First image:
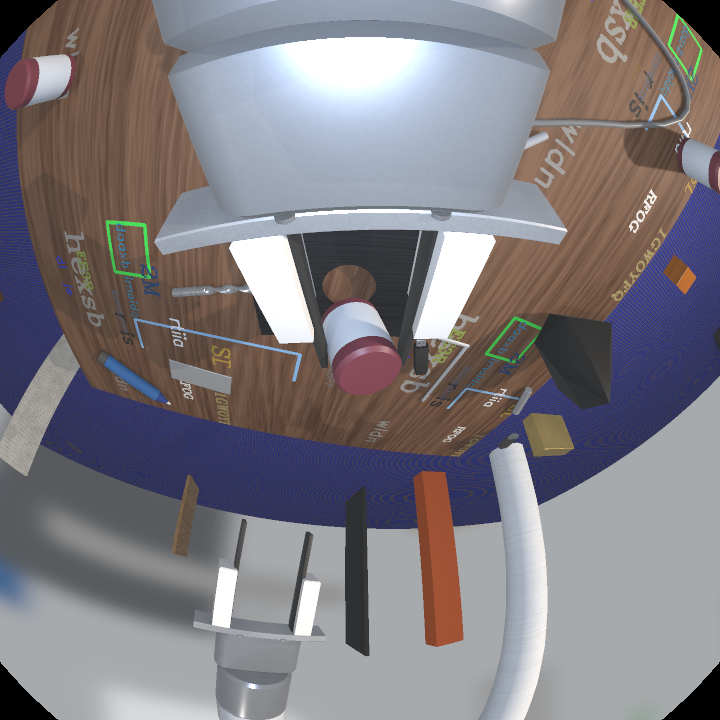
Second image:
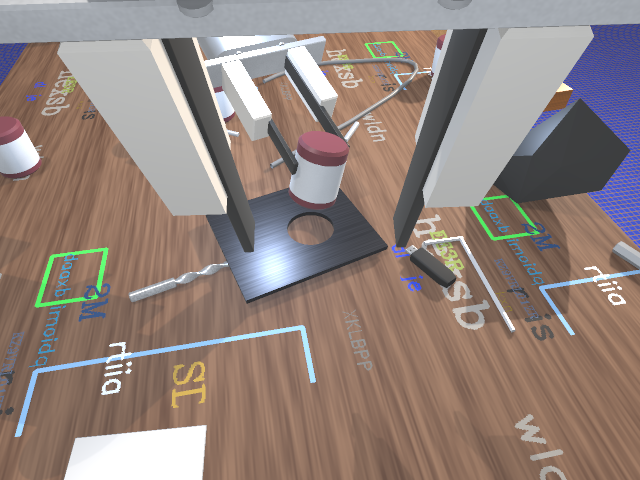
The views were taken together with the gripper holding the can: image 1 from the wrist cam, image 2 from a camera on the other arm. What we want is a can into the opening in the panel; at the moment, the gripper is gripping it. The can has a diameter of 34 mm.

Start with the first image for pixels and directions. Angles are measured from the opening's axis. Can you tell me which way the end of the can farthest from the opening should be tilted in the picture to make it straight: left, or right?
Left

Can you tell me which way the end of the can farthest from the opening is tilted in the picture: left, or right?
Right

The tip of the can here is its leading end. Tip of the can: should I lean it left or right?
Right.

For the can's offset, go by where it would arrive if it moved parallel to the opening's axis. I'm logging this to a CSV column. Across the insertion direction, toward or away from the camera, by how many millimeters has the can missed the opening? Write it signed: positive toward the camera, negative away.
-1.8

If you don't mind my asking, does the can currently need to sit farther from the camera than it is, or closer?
closer

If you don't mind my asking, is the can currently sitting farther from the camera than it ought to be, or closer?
farther

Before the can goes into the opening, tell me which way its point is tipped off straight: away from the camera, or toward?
Away
